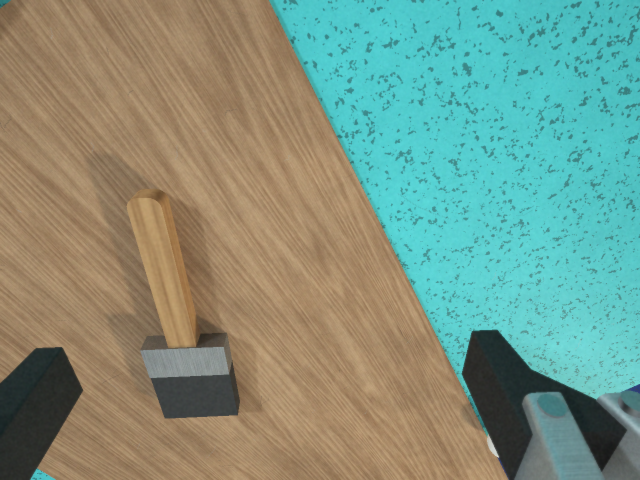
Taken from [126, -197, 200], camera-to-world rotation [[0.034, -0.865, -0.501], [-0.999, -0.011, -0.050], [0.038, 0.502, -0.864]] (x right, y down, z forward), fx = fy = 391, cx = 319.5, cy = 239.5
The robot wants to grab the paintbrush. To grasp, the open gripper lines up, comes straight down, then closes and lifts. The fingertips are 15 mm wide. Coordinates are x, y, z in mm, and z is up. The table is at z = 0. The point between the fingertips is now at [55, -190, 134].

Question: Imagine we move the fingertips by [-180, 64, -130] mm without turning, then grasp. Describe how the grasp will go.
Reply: It's held firmly, and lifts cleanly.

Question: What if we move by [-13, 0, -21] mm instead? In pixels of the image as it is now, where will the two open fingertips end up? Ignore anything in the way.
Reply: [121, 343] and [431, 331]

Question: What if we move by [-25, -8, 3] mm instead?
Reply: [126, 445] and [476, 429]

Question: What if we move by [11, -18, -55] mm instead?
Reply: [200, 219] and [467, 210]

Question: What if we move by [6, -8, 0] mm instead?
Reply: [100, 351] and [503, 335]
